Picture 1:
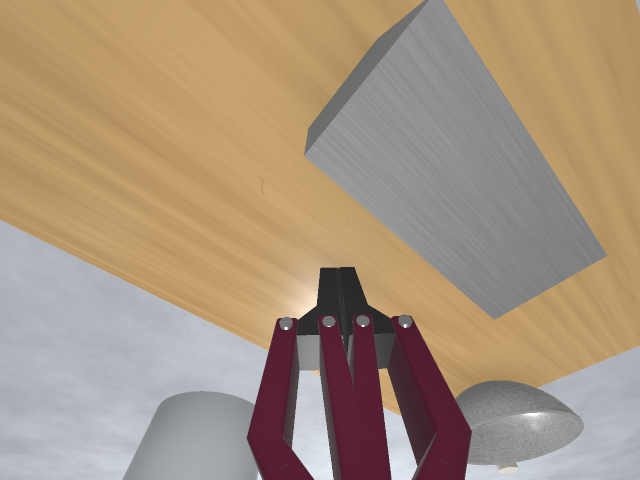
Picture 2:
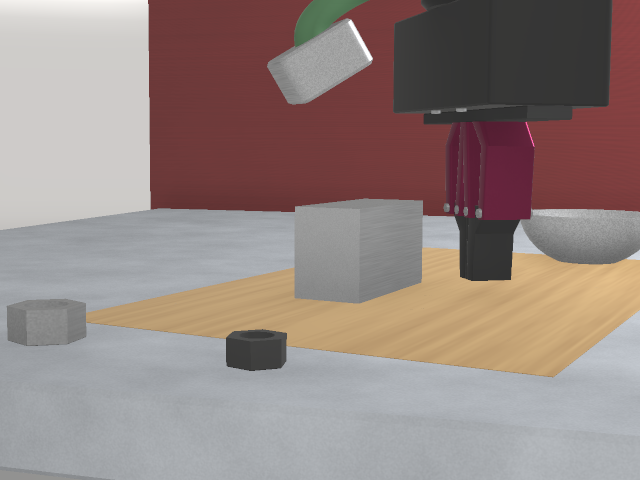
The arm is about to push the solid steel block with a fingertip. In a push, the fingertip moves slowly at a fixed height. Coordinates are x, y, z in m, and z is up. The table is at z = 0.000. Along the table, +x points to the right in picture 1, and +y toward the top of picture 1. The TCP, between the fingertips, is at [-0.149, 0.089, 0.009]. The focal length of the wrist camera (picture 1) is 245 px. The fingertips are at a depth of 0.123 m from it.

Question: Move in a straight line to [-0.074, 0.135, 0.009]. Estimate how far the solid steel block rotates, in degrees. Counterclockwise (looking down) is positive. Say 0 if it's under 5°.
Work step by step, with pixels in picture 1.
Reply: The push goes from [336, 284] to [525, 195].
In picture 1, it goes mostly right.
The center of mass is at [437, 183]. Projected to the push's height, it's at [421, 171].
The push's line passes below the center of mass.
Pushing right, below the center of mass, turns it counterclockwise.
Answer: 54

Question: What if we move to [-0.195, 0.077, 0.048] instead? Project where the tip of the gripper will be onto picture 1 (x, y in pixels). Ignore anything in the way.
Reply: [226, 377]
